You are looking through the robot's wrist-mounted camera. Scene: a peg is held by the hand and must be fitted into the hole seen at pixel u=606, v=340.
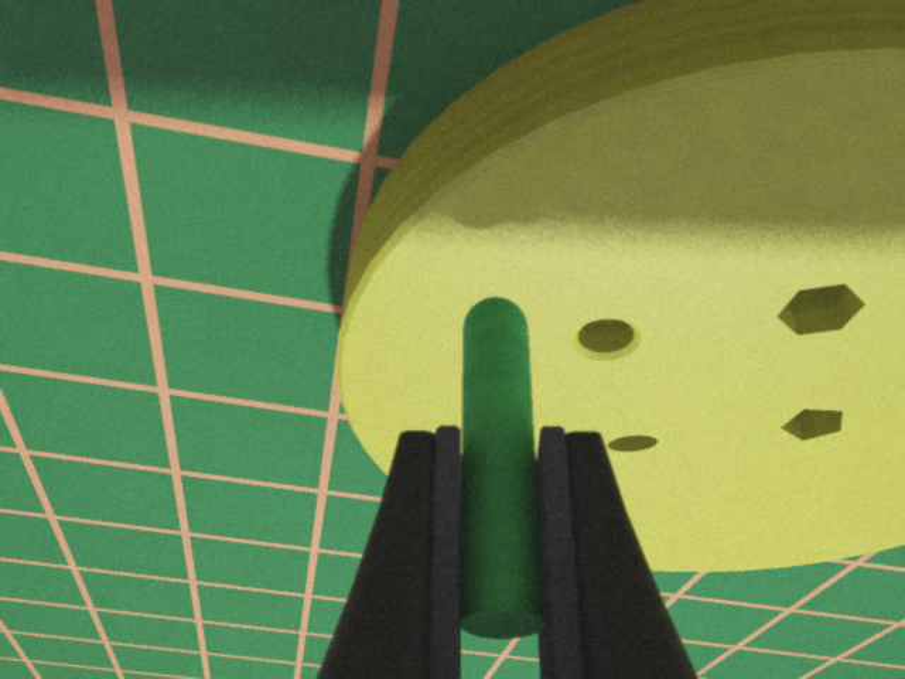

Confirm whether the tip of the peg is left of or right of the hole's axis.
left
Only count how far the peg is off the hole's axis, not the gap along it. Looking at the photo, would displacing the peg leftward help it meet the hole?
No
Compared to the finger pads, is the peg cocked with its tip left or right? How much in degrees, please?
0 deg
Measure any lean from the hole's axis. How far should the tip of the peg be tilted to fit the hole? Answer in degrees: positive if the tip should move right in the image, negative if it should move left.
+2°
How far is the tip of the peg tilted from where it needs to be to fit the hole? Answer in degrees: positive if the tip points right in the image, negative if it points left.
-2°
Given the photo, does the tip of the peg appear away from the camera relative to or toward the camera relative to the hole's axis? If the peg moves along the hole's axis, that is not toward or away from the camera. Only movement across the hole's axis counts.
toward
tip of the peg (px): [495, 305]
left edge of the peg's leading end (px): [480, 306]
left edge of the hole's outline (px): [577, 341]
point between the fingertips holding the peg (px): [498, 463]
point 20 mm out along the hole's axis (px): [617, 484]
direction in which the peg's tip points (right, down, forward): [0.01, -0.78, 0.62]
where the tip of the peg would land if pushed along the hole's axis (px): [496, 235]
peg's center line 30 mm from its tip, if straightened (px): [487, 595]
